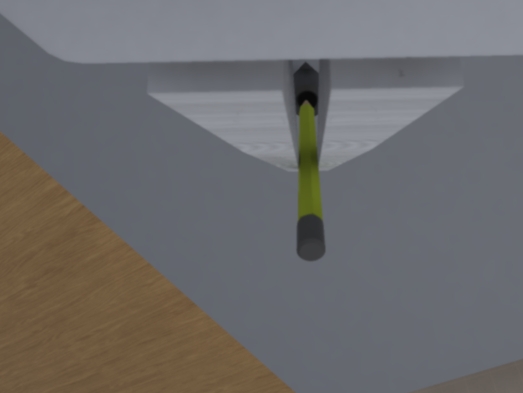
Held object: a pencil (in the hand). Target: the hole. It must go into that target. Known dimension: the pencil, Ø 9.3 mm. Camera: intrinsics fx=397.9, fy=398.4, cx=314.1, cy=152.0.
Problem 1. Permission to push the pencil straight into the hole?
Yes. It's lined up and straight, so guide it straight in.
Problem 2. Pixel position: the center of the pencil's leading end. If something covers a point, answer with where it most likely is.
(306, 100)
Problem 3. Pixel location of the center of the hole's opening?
(307, 101)
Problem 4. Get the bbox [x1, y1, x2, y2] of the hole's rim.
[297, 91, 317, 110]
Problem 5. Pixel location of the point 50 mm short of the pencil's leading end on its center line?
(307, 130)
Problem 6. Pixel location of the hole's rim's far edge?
(307, 110)
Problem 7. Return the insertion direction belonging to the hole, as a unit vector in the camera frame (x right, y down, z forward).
[-0.03, -0.44, 0.90]
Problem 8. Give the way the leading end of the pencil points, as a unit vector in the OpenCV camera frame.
[-0.03, -0.44, 0.90]
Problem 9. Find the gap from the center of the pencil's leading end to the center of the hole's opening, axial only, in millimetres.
0 mm
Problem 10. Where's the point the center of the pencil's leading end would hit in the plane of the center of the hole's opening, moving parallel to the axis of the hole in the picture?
(306, 100)
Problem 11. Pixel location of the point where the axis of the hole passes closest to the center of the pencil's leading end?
(307, 101)
